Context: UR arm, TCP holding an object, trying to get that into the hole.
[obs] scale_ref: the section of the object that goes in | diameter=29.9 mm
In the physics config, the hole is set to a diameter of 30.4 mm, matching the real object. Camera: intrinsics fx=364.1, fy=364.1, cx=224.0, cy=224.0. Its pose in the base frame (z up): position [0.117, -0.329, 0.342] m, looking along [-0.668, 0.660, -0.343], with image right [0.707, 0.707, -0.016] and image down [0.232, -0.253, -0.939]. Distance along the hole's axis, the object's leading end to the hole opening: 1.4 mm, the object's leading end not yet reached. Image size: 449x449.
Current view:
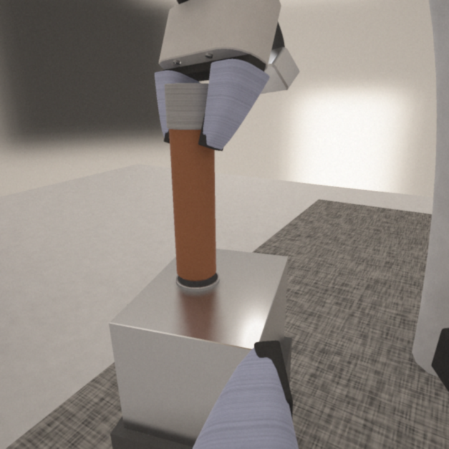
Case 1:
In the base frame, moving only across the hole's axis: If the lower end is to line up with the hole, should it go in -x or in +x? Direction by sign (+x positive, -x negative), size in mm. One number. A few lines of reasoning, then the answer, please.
Move right ≈ 0.8 mm, along [0.64, 0.77, 0.00]
Move away from the camera ≈ -3.8 mm, along [-0.77, 0.64, 0.00]
x: 0.8 × 0.64 + -3.8 × -0.77 = 3.4 mm
So: +3.4
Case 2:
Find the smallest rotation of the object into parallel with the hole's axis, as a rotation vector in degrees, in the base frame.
[1, 0, 0]
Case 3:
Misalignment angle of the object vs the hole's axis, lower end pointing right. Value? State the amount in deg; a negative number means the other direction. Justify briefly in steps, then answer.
Lower end at (196, 273)
50 mm back along its center line: (194, 210)
If it were straight, that would be at (193, 210)
The difference has a component of 0.8 px right
At about 1.41 px/mm, that's 0.8 / 1.41 = 0.6 mm
Its back end leans asin(0.6 / 50) = 1° that way, so its lower end points left
So: -1
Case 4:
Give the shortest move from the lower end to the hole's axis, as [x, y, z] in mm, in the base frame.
[3.4, -1.8, 0.0]
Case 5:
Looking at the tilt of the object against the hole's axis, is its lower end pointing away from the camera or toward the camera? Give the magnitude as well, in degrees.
0°
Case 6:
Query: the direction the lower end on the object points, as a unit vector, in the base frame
[0.00, -0.01, -1.00]
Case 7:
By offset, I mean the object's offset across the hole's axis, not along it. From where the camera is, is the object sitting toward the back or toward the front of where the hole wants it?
back
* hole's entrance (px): (197, 277)
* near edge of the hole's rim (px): (198, 287)
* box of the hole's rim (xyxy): [177, 267, 217, 287]
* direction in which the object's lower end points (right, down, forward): [0.00, 0.94, 0.33]
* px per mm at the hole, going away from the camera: 0.6
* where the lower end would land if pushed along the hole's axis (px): (196, 274)
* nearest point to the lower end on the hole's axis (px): (197, 275)
